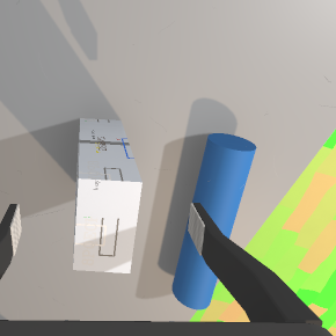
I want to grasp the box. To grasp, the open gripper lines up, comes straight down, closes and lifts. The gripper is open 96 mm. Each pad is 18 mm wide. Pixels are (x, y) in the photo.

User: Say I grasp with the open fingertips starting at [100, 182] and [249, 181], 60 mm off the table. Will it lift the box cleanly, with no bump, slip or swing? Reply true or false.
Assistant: false
